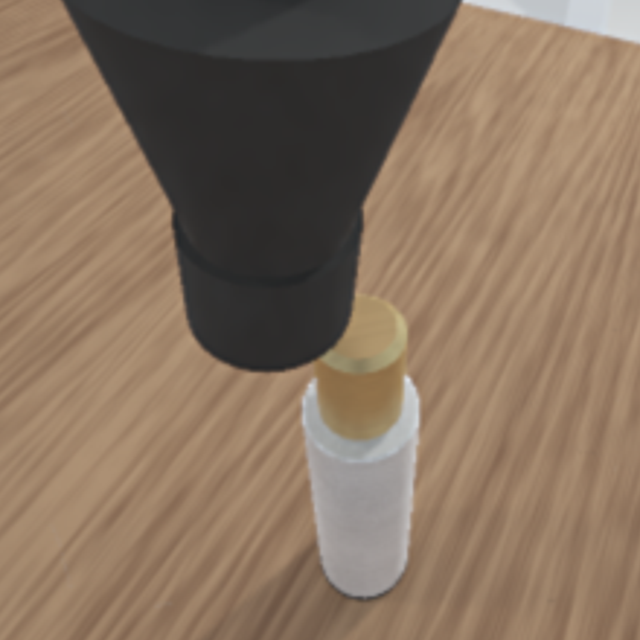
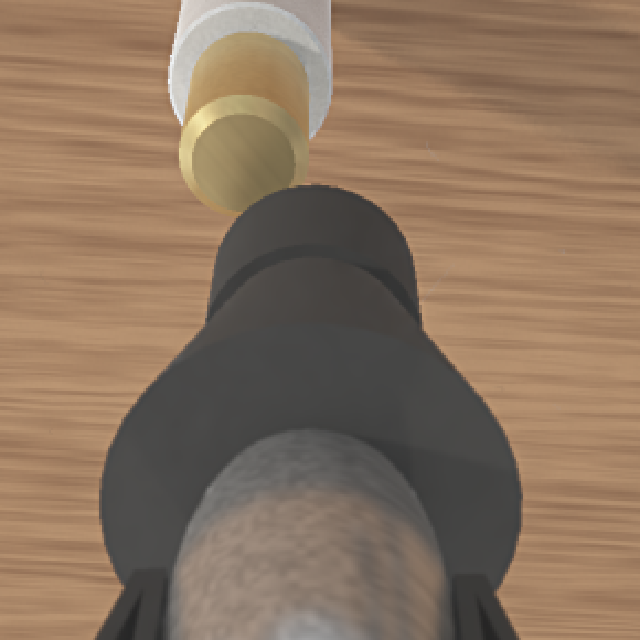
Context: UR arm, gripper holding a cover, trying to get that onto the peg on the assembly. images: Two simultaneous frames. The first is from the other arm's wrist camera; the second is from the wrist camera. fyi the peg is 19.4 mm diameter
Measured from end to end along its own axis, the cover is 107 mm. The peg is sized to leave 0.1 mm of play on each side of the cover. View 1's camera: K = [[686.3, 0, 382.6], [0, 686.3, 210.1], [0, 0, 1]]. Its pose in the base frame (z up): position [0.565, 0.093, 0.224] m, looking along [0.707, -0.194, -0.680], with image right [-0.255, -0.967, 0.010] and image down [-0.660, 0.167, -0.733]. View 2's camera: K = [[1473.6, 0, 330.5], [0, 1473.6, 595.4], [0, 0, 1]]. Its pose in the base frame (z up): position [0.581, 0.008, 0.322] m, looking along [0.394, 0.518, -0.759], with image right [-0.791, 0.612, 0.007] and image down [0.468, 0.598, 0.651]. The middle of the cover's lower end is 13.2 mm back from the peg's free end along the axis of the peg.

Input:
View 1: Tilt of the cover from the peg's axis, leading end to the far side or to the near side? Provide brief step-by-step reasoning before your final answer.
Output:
If it were straight, the cover would be seen about 40° from end-on
It's seen about 37° from end-on
Its back end leans 40 - 37 = 3° to the near side, so its leading end points to the far side
Answer: far side

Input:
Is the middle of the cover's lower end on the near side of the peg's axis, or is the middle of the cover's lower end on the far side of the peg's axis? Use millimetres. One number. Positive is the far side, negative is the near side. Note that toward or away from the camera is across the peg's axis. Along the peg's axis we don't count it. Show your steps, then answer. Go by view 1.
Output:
View 1: leading end at [270, 301], peg at [358, 326]
View 2: leading end at [314, 283], peg at [243, 164]
Let g be the gap along the axis, d the offset away from view 1's camera, and s the offset to the right in view 1
s ≈ -16.1 mm
In view 1 it looks 4.8 mm out along the axis: 0.61 g + 0.79 d + 0.08 s = 4.8
In view 2 it looks 11.9 mm across the axis (right is positive): -0.79 d - 0.61 s = 11.9
Solving: g = 13.4 mm, d = -2.6 mm
Answer: -2.6

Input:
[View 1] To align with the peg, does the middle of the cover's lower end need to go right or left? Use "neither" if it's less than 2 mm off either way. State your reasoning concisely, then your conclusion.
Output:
Leading end at [270, 301], peg at [358, 326]
Gap along the axis ≈ 13.2 mm
Pushed straight on, it lands at [277, 345]
Its miss has a component of 82.5 px left
Scale that way ≈ 5.14 px/mm
Offset = 82.5 / 5.14 = 16.1 mm
Answer: right

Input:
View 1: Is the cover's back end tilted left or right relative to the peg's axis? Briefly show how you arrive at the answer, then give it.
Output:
Leading end at [270, 301]
50 mm back along its center line: [268, 65]
If it were straight, that would be at [231, 55]
The difference has a component of 36.1 px right
At about 7.82 px/mm, that's 36.1 / 7.82 = 4.6 mm
Its back end leans asin(4.6 / 50) = 5° that way, so its leading end points left
Answer: right
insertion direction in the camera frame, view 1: [-0.01, 0.73, 0.68]
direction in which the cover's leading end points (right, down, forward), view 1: [-0.11, 0.70, 0.70]
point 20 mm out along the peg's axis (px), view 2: [237, 226]
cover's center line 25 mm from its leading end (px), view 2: [313, 357]
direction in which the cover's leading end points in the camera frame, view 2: [0.00, -0.57, 0.82]
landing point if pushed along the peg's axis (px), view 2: [314, 240]
